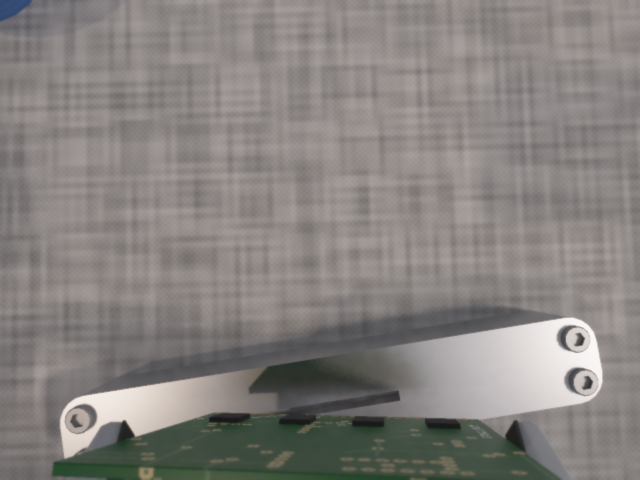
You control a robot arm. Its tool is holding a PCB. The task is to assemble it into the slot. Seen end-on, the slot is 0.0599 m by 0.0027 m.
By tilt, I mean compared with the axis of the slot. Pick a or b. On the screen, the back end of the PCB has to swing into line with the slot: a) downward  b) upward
a
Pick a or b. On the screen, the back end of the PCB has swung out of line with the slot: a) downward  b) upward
b
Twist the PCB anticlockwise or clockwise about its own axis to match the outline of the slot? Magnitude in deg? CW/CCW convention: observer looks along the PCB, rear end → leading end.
9 degrees anticlockwise
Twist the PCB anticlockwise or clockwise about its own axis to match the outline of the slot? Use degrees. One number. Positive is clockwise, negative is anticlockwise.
-9
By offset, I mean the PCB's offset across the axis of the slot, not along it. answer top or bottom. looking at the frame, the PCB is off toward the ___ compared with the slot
top
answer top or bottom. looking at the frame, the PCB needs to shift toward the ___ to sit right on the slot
bottom
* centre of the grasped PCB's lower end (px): (341,419)
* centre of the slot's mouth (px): (283,414)
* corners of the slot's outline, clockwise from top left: (166,427), (398,390), (400,400), (168,438)
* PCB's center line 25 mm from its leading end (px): (328,435)
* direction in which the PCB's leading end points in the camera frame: [0.13, 0.21, 0.97]
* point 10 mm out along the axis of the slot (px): (280,425)
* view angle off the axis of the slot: 15 degrees
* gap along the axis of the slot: 17.4 mm
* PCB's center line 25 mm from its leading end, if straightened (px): (347,459)
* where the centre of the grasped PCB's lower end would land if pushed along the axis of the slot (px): (339,400)
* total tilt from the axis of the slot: 12 degrees
